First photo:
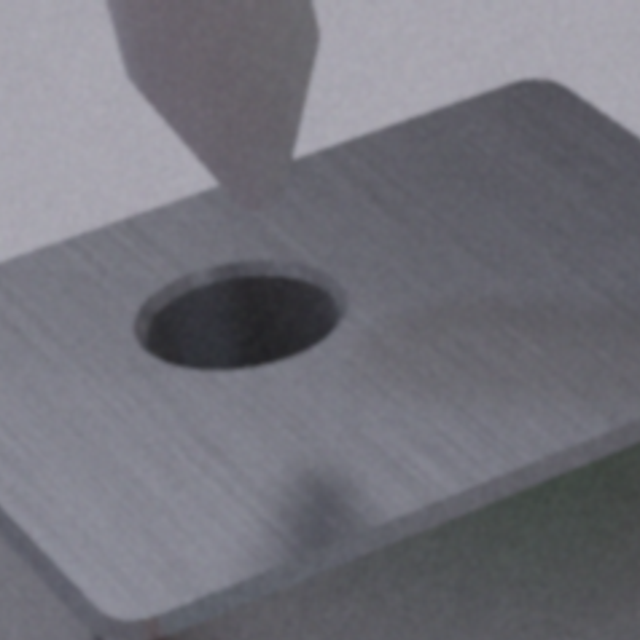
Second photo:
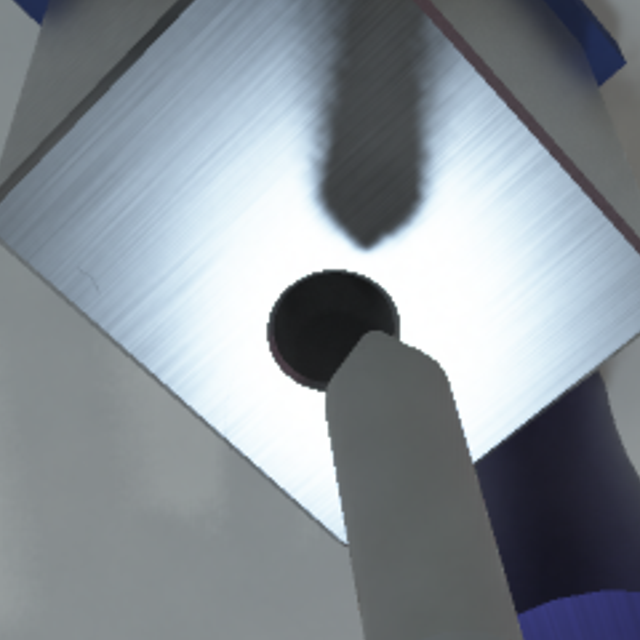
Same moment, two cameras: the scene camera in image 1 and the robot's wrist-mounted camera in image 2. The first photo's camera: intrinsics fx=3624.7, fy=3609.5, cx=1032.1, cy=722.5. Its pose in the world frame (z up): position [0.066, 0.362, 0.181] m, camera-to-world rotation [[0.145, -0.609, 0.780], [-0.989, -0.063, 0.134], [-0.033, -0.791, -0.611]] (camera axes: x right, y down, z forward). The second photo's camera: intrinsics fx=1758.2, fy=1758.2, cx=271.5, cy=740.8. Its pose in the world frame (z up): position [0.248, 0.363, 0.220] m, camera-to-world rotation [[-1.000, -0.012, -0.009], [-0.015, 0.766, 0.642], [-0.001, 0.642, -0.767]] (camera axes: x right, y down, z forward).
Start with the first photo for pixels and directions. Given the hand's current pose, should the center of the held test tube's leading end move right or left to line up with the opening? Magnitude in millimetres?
2.3 mm left
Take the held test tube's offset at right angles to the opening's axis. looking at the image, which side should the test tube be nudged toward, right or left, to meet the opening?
left
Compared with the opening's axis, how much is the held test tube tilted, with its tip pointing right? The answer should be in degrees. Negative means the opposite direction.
3
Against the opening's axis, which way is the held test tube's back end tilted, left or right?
Left
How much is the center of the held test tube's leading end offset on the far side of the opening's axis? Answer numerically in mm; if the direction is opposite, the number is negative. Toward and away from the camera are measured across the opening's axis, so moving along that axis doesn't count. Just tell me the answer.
-4.5
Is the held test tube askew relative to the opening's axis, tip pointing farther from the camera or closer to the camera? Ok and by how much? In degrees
3 degrees farther
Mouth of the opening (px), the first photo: [241, 314]
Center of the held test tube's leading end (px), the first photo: [260, 198]
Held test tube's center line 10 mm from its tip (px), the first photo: [221, 45]
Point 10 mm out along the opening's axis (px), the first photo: [212, 165]
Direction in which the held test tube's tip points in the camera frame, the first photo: [0.07, 0.75, 0.66]
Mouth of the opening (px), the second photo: [334, 332]
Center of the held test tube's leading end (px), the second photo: [374, 344]
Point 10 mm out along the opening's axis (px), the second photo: [337, 384]
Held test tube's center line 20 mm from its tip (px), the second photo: [403, 470]
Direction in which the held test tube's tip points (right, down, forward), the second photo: [-0.07, -0.66, 0.74]
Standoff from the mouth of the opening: 9.8 mm
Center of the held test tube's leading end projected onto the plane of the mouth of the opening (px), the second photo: [370, 294]
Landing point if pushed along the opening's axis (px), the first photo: [287, 345]
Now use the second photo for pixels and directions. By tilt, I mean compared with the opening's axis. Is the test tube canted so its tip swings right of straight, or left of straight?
Left
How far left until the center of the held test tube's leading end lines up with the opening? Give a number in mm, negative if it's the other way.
3.6
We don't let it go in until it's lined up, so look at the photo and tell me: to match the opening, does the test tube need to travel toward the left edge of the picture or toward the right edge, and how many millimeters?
Toward the left edge, 3.6 mm
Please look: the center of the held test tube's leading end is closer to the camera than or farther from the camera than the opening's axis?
Closer
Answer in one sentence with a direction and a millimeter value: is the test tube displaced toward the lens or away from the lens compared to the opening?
It is displaced 3.5 mm toward the lens.
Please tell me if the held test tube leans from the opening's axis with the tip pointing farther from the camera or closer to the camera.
Closer
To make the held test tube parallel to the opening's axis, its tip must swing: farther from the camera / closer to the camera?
Farther
